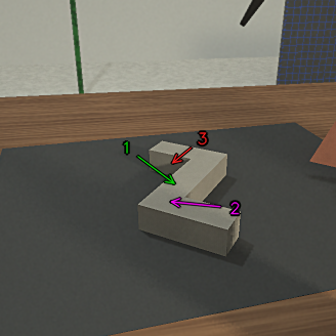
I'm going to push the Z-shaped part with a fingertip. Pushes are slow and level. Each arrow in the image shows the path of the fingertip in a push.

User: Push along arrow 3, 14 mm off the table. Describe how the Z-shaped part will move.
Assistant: It slides, and turns counterclockwise by about 10° (seen from above).
